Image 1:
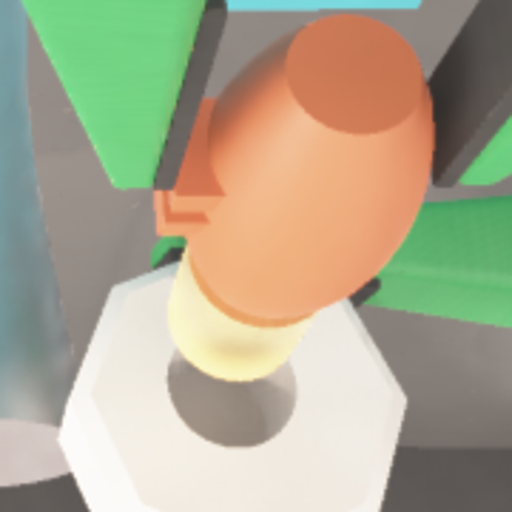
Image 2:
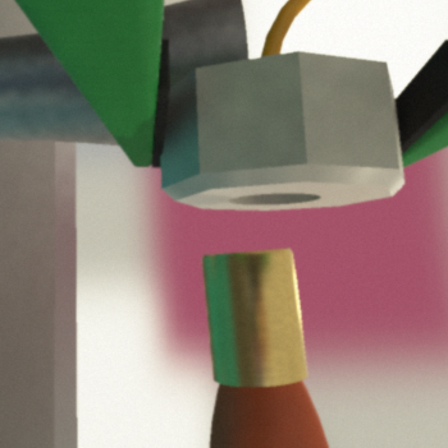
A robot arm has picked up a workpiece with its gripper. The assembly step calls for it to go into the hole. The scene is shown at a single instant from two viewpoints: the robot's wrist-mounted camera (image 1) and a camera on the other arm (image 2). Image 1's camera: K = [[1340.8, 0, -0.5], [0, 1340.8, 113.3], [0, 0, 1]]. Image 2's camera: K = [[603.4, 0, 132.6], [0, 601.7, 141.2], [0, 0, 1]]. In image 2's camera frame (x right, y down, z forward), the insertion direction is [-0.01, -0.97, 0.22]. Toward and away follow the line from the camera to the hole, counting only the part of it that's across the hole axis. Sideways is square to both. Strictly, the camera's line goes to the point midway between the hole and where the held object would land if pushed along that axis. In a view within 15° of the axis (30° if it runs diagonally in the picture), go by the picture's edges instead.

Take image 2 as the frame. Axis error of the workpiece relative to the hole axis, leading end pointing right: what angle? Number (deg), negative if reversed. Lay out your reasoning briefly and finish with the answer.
Leading end at (246, 251)
30 mm back along its center line: (264, 416)
If it were straight, that would be at (255, 418)
The difference has a component of 9.3 px right
At about 5.57 px/mm, that's 9.3 / 5.57 = 1.7 mm
Its rear end leans asin(1.7 / 30) = 3° that way, so its leading end points left
Answer: -3
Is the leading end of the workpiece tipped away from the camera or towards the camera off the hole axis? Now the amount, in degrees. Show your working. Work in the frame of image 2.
If it were straight, the workpiece would be seen about 88° from end-on
It's seen about 90° from end-on
Its rear end leans 90 - 88 = 2° away from the camera, so its leading end points towards the camera
Answer: 2° towards
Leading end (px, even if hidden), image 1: (233, 317)
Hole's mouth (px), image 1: (232, 383)
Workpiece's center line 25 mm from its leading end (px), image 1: (266, 249)
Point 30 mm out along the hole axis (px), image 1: (280, 300)
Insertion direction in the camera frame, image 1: [-0.04, 0.50, 0.87]
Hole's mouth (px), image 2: (273, 199)
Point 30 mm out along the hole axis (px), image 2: (284, 362)
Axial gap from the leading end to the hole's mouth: 9.9 mm
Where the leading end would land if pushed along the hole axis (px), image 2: (243, 200)
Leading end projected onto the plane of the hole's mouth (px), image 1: (219, 343)
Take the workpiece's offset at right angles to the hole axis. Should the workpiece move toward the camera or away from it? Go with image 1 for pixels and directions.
toward
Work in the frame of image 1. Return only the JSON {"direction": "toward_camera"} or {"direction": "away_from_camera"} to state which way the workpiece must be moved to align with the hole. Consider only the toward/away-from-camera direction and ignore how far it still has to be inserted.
{"direction": "toward_camera"}
